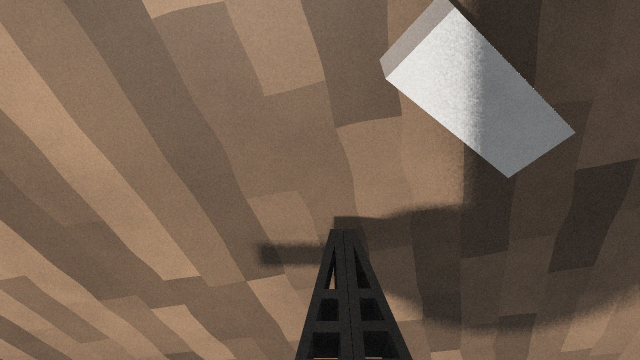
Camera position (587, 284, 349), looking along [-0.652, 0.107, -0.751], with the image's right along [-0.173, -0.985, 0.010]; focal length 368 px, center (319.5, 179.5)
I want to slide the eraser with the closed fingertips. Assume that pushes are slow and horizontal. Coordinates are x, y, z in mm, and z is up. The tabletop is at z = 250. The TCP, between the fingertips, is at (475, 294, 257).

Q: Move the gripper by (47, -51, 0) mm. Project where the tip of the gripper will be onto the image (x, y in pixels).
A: (494, 115)

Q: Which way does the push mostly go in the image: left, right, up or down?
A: right

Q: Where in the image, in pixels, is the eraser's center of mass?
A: (478, 96)

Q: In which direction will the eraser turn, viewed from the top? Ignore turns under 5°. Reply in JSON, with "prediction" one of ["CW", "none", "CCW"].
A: {"prediction": "CCW"}

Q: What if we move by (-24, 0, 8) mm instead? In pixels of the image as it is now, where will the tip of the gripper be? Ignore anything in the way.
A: (350, 291)

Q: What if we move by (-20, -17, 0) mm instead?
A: (389, 264)
